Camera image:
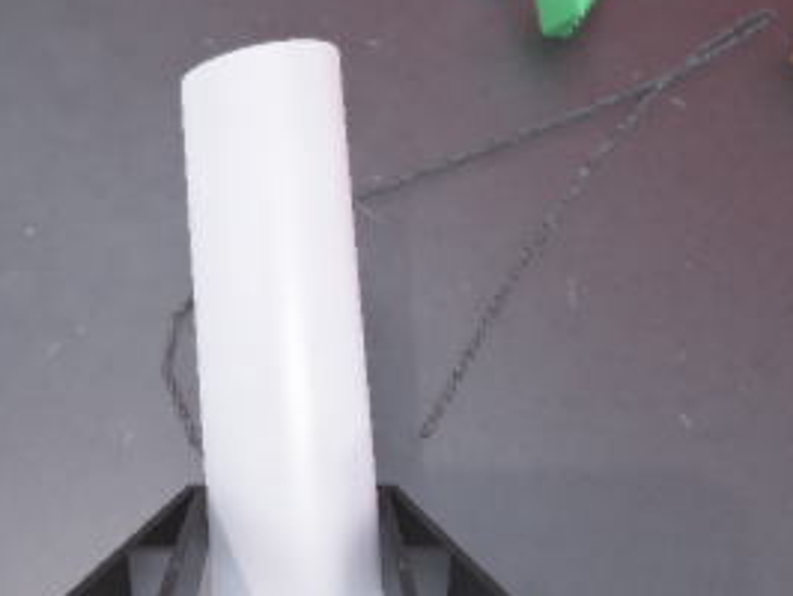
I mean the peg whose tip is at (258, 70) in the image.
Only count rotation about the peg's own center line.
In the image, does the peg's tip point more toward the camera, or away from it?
away

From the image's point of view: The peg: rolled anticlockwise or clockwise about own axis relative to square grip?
anticlockwise
